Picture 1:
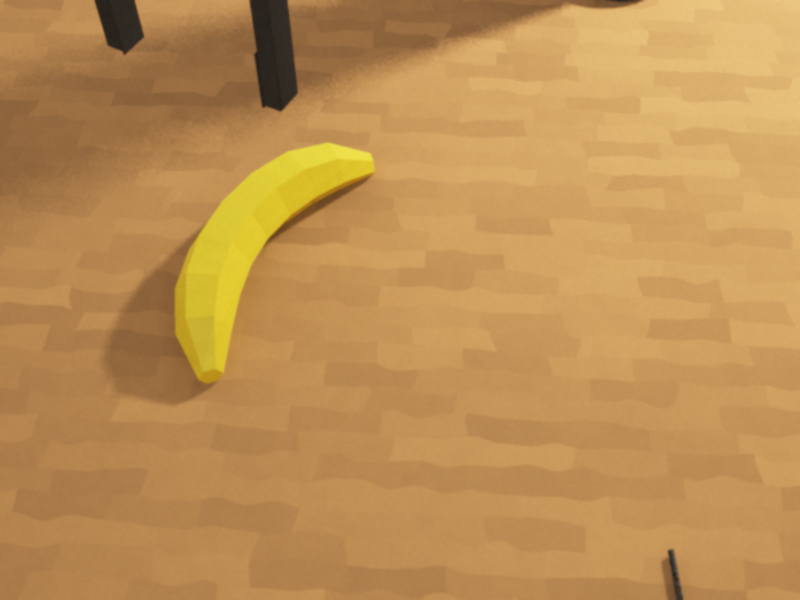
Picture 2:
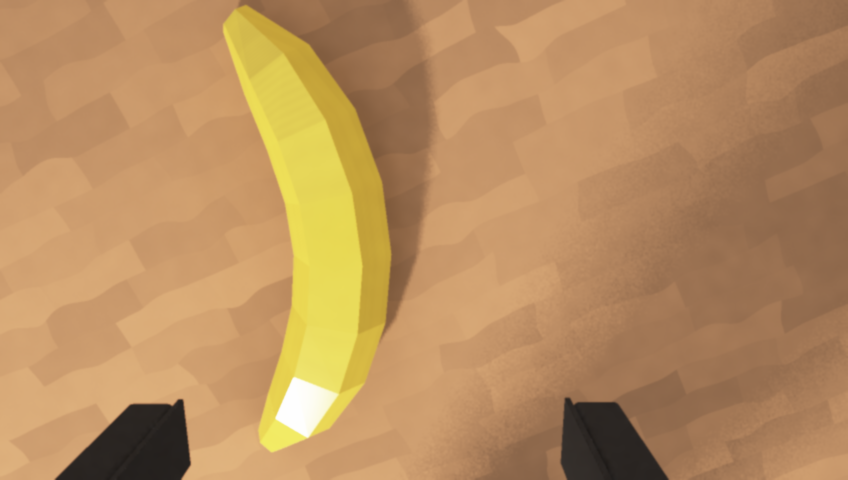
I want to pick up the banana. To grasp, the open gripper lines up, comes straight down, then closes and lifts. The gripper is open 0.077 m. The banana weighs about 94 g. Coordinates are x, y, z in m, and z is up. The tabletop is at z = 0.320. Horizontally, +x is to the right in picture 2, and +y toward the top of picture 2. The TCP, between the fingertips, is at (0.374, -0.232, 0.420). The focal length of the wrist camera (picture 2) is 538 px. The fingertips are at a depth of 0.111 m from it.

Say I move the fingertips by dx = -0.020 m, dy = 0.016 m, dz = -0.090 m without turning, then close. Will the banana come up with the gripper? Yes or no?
Yes

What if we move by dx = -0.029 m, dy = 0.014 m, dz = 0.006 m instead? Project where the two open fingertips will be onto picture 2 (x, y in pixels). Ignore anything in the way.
(14, 381) and (422, 380)

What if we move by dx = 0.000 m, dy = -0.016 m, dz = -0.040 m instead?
(252, 402) and (523, 401)
